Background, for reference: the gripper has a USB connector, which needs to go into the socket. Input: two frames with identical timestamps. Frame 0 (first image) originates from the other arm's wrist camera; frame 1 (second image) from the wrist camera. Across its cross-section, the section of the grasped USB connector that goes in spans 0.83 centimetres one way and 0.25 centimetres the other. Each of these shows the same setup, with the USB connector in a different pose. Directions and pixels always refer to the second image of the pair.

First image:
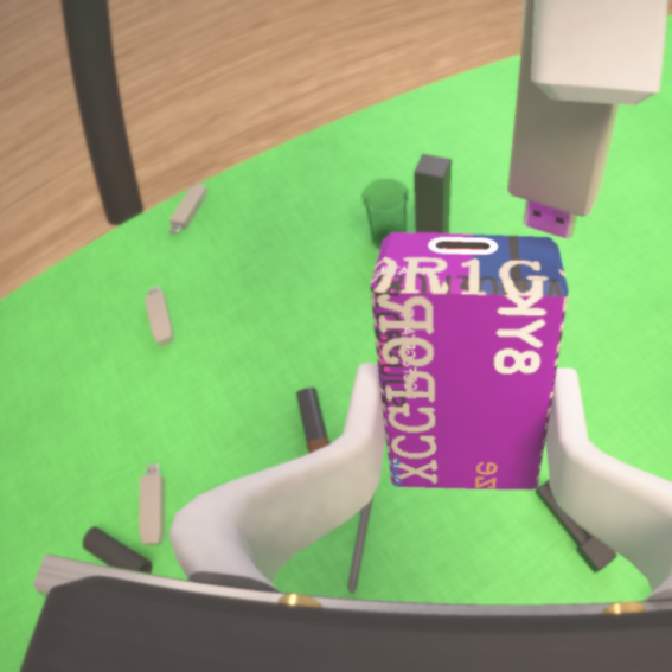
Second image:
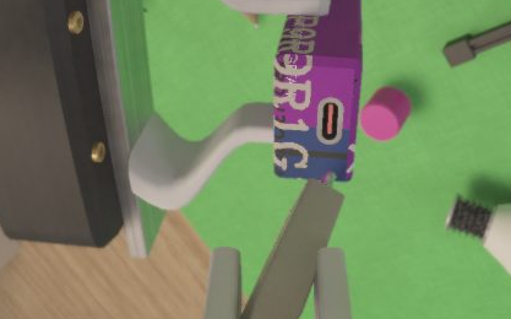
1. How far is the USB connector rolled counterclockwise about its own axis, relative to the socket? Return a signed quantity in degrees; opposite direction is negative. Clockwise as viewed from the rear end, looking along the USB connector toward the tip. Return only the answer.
-22
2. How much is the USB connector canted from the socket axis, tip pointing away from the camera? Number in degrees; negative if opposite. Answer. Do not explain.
-1
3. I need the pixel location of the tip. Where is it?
[324, 184]
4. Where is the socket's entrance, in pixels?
[330, 121]
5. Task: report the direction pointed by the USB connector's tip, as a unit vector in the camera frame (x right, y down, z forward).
[0.27, -0.65, 0.71]

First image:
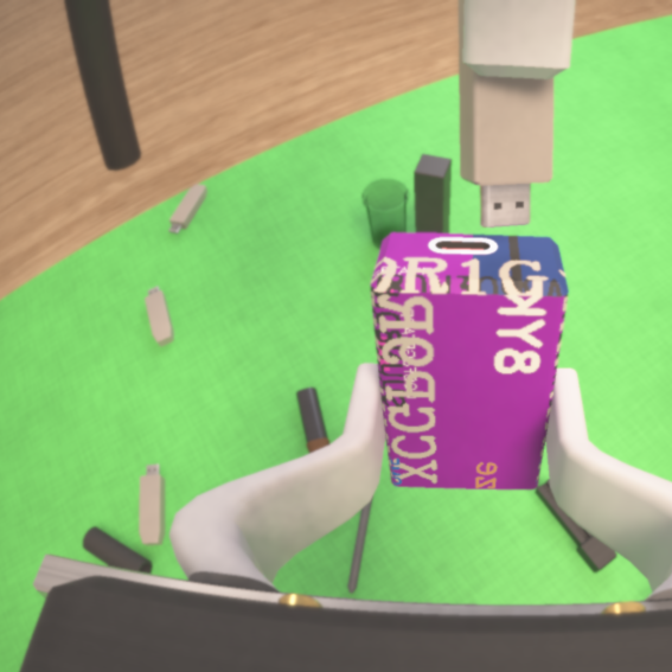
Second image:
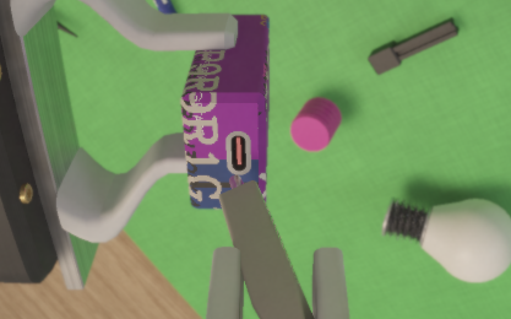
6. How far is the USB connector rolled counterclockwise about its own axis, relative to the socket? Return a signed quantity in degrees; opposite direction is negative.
19
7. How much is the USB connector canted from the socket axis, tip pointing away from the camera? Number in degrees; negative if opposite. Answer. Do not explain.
4
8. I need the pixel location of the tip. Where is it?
[239, 189]
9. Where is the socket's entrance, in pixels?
[238, 153]
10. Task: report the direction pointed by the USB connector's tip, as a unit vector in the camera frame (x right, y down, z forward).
[-0.28, -0.61, 0.74]

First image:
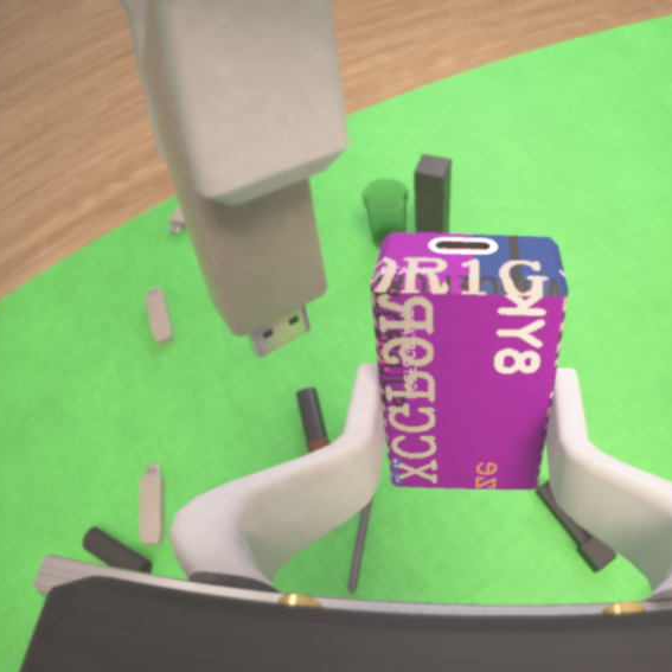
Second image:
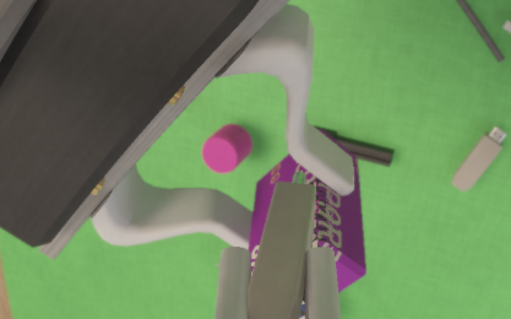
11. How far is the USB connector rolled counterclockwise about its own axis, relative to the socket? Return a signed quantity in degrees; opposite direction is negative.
41
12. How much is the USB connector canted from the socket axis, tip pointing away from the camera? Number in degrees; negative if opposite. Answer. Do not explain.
5
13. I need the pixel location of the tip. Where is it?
[299, 187]
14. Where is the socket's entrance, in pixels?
[315, 292]
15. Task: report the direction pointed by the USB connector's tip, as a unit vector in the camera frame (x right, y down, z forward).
[0.11, -0.63, 0.77]

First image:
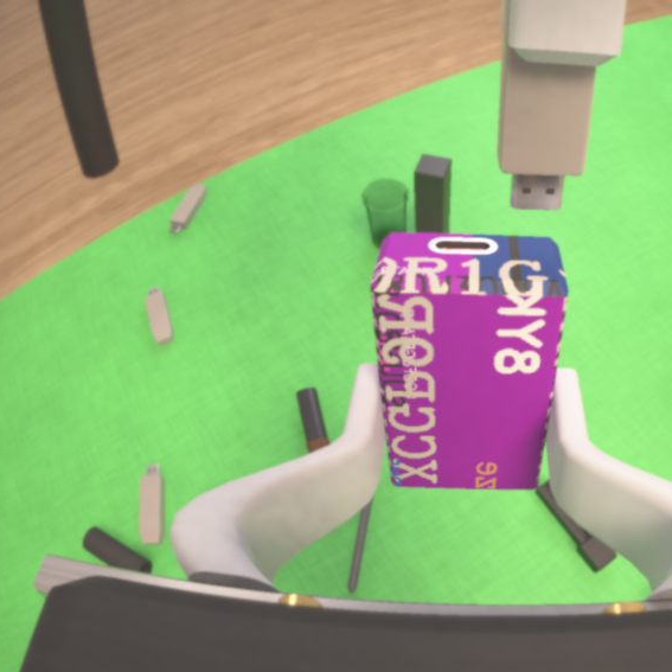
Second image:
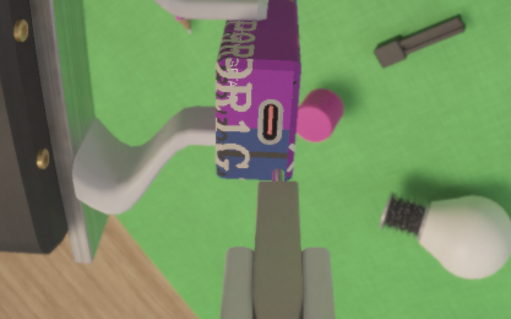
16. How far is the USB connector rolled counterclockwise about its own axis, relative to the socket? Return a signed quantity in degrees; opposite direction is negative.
3
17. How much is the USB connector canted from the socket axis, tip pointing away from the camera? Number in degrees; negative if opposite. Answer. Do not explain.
0
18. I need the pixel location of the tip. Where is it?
[278, 184]
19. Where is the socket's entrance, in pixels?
[270, 122]
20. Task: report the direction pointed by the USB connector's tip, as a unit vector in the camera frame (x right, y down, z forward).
[-0.03, -0.66, 0.75]

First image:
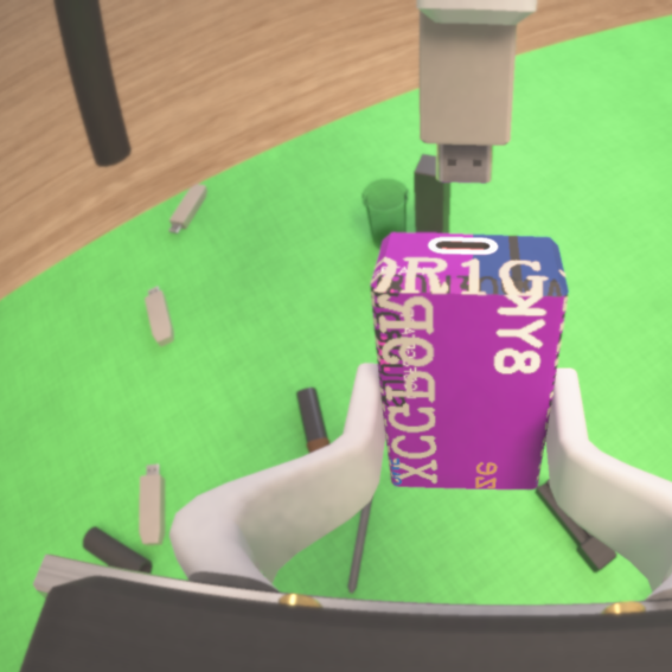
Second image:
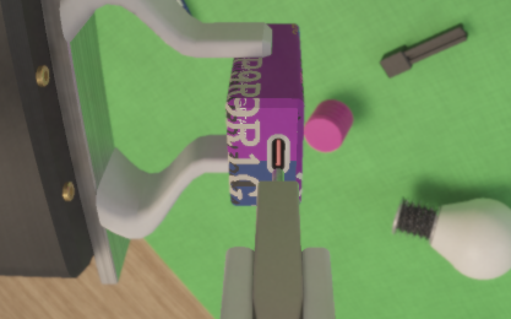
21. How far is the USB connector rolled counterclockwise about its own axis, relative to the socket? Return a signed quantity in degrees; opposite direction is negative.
0
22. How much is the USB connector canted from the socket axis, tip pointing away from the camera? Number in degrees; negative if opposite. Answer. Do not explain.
0
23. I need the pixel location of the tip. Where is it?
[278, 184]
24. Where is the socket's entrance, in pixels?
[278, 154]
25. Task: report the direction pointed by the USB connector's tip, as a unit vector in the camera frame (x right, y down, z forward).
[-0.03, -0.66, 0.75]

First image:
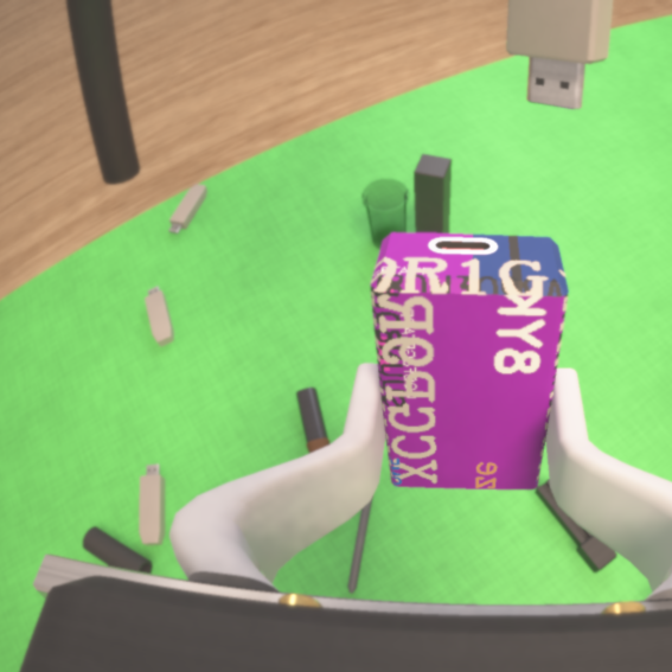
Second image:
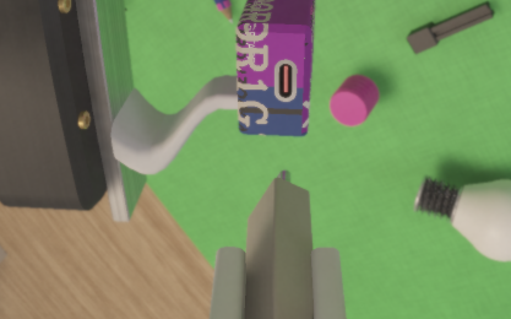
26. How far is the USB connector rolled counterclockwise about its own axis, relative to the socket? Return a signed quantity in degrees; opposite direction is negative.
-28
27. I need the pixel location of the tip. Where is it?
[278, 184]
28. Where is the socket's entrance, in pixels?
[285, 81]
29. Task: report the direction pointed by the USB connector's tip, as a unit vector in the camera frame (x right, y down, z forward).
[-0.03, -0.66, 0.75]
